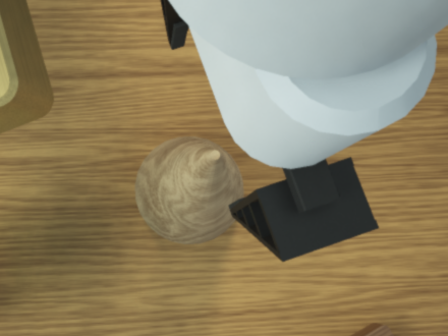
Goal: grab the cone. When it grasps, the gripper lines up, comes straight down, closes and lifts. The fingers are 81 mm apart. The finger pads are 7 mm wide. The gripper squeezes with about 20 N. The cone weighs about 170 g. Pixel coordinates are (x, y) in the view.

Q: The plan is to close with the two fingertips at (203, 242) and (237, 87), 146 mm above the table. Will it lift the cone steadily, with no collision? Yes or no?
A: No
